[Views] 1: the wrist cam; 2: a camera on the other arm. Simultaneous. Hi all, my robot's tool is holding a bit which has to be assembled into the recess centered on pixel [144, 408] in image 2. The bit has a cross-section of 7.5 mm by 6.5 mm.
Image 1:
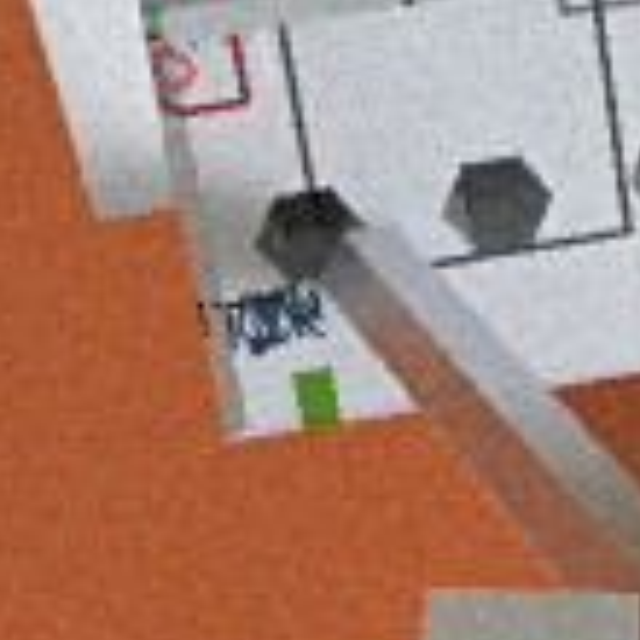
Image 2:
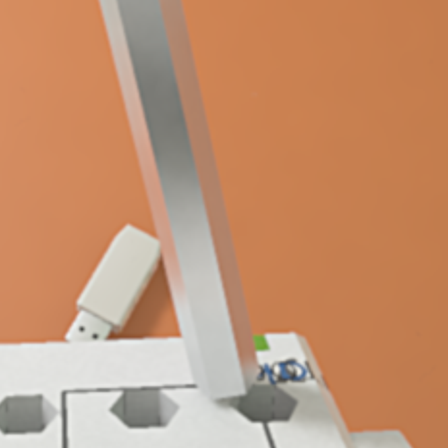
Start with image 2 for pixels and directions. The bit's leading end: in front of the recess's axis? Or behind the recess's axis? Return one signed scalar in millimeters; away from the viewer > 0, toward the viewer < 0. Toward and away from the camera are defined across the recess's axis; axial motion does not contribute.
+4.2
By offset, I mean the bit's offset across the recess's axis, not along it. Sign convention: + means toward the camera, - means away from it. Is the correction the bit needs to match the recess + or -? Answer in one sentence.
The correction is +.
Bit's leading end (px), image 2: [227, 380]
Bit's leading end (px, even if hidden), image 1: [368, 271]
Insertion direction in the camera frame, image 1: [-0.05, -0.40, 0.91]
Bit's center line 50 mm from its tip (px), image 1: [624, 563]
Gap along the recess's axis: 1.1 mm
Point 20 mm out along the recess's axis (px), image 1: [528, 328]
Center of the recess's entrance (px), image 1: [497, 204]
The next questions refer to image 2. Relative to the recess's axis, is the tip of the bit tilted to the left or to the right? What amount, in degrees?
Right, 13°
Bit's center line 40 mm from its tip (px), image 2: [151, 48]
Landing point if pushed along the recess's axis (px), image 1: [367, 264]
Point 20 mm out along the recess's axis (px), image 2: [146, 240]
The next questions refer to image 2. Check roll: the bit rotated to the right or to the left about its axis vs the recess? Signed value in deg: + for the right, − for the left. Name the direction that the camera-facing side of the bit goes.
-7
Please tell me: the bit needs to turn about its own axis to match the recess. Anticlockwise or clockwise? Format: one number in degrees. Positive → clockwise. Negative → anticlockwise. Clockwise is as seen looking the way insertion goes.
-7
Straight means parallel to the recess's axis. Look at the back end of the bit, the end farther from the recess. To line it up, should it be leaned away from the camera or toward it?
Away
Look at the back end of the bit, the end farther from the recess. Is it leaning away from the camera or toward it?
Toward it
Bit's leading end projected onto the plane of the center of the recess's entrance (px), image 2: [227, 389]
